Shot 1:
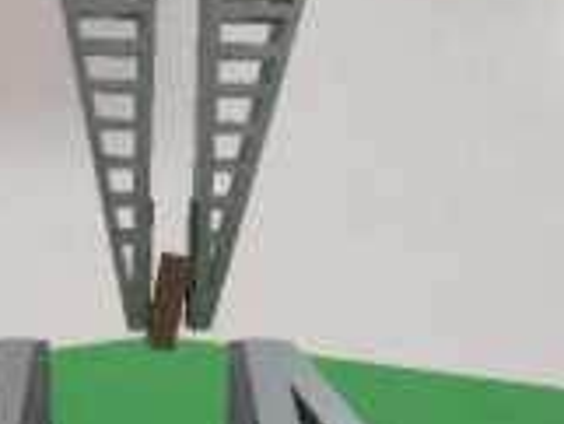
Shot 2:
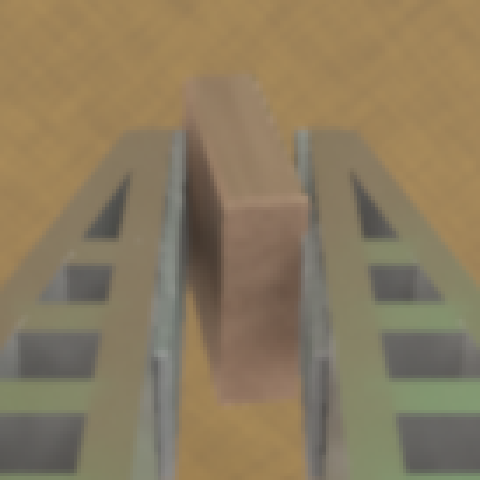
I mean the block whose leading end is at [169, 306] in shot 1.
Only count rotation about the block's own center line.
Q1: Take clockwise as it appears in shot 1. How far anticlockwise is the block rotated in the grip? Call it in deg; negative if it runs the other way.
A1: -10.2
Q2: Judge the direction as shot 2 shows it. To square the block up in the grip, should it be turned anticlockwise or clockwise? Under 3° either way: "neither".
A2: clockwise
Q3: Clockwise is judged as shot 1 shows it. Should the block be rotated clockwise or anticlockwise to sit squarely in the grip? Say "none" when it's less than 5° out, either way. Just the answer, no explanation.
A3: anticlockwise
